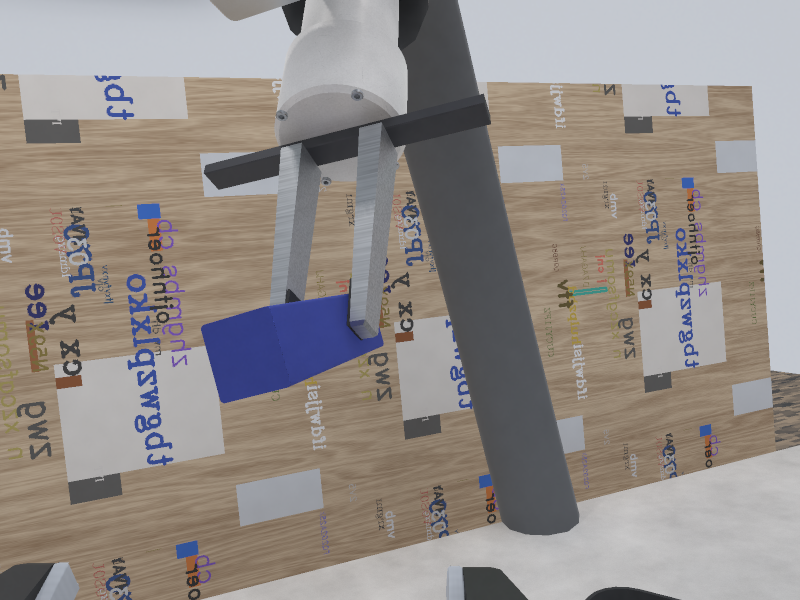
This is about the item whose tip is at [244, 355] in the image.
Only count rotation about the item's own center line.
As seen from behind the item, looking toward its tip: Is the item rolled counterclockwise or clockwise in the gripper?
Clockwise
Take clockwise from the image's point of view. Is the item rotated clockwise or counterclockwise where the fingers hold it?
Counterclockwise
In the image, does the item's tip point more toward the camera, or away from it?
Toward
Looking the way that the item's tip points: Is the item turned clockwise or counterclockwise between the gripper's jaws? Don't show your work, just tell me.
Clockwise
